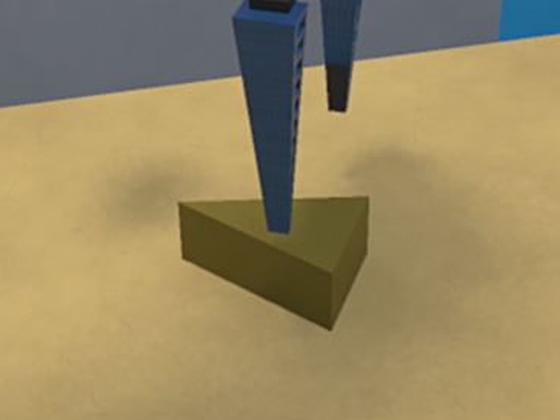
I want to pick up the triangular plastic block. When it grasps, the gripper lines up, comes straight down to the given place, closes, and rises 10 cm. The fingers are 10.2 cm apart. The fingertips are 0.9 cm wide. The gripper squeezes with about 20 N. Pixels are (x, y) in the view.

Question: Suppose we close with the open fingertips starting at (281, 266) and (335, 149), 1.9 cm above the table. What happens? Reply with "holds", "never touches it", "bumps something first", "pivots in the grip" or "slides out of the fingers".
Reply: bumps something first
